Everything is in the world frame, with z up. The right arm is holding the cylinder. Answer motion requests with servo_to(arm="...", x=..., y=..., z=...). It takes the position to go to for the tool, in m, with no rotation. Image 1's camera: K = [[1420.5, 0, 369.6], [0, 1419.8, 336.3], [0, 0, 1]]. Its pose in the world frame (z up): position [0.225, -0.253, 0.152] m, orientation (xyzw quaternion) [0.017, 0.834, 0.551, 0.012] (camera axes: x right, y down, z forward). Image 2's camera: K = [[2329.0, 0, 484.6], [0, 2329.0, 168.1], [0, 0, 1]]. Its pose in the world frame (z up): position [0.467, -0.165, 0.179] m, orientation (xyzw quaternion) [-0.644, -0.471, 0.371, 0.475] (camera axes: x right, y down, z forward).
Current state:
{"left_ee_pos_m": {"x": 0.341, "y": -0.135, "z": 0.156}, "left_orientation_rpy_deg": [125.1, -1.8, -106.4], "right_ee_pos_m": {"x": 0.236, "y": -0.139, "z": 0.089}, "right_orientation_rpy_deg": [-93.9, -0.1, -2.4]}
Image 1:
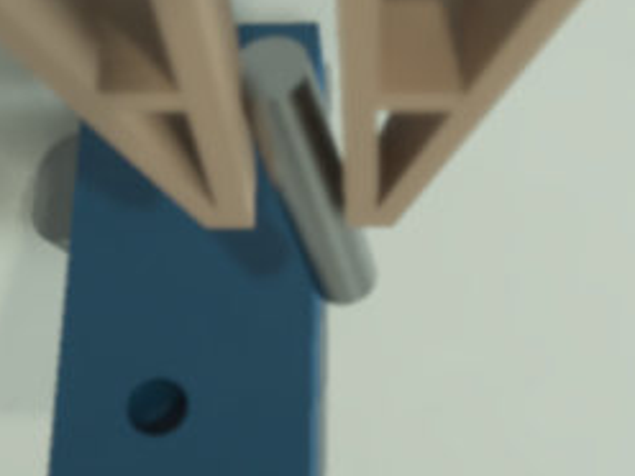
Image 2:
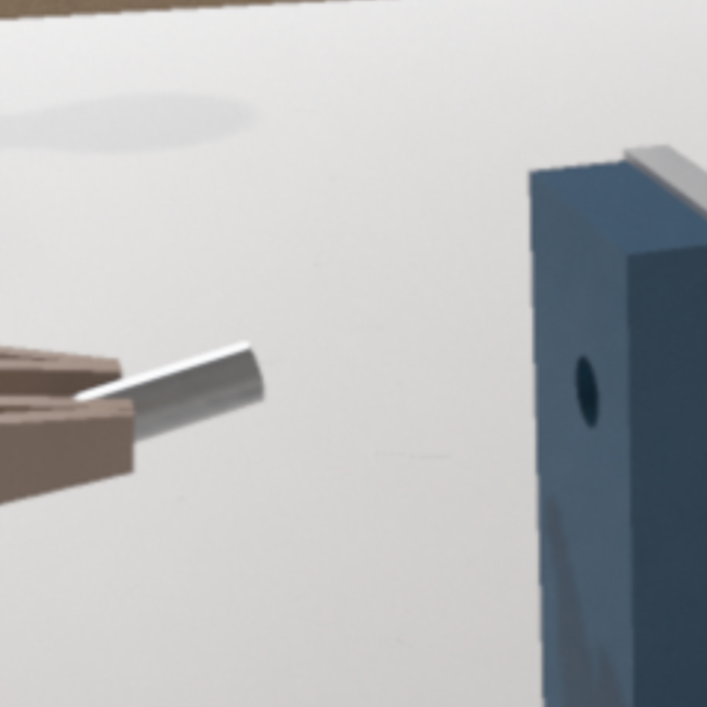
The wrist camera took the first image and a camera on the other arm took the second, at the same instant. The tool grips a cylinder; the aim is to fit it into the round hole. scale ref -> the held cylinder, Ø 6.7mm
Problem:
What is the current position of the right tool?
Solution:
{"x": 0.236, "y": -0.139, "z": 0.089}
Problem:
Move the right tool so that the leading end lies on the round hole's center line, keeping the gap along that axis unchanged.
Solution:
servo_to(arm="right", x=0.260, y=-0.139, z=0.091)
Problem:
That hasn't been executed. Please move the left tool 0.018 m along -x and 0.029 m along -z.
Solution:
servo_to(arm="left", x=0.323, y=-0.135, z=0.127)
